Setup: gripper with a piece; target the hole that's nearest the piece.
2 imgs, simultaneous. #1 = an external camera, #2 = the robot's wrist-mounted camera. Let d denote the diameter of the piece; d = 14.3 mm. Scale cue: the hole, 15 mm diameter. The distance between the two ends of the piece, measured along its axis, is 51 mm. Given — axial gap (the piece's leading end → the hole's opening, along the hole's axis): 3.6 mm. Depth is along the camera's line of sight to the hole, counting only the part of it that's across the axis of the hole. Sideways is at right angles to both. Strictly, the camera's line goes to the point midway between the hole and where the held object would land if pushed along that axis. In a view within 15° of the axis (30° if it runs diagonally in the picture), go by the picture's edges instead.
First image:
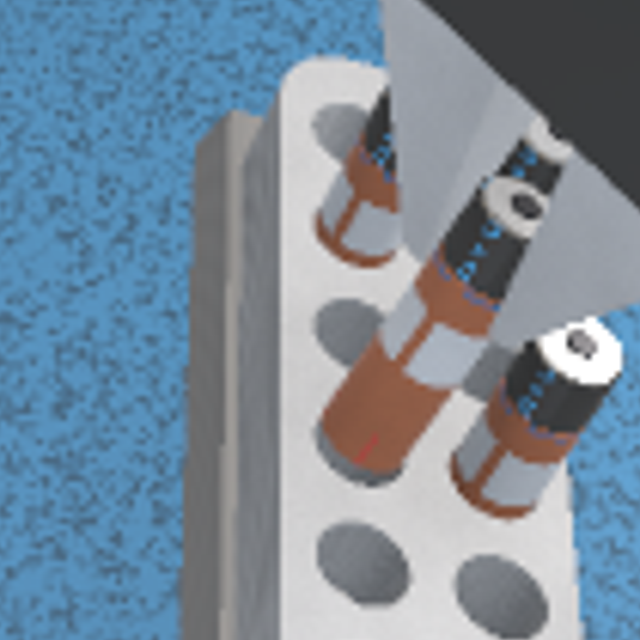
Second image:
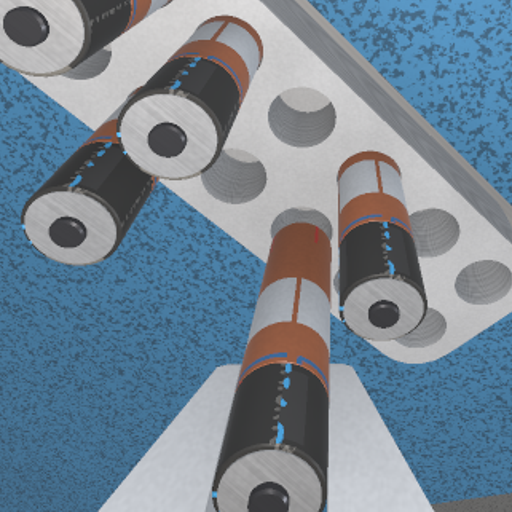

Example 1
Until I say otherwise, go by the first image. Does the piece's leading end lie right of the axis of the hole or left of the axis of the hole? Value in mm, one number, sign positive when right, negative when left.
-1
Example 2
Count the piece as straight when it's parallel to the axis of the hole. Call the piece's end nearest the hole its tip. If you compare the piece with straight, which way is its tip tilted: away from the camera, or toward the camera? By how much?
Toward the camera, 11 degrees
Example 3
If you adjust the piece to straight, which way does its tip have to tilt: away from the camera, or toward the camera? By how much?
Away from the camera, 11 degrees
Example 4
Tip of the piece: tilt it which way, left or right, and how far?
4° to the right
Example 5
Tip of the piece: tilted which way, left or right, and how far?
4° to the left
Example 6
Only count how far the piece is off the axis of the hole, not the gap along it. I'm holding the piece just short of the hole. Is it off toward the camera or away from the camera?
It's off toward the camera.
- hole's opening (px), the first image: (360, 445)
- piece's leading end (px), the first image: (361, 437)
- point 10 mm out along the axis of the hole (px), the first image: (383, 407)
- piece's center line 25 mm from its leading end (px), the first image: (440, 326)
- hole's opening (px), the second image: (301, 232)
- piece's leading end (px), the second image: (301, 249)
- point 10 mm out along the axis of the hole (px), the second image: (298, 266)
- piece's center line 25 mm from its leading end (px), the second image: (290, 335)
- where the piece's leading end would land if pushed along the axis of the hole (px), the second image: (302, 238)
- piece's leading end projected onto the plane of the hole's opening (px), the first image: (353, 451)
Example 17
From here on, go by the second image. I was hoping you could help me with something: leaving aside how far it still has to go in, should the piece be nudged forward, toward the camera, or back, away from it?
forward
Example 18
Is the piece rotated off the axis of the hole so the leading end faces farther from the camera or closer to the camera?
farther
